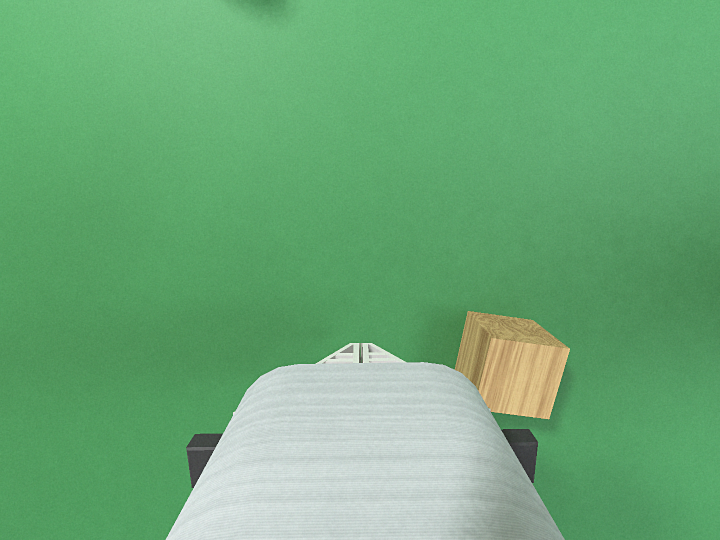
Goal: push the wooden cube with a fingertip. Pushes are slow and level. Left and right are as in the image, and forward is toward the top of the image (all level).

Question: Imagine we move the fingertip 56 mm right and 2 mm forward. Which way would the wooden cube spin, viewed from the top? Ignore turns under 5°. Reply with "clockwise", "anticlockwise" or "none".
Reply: clockwise
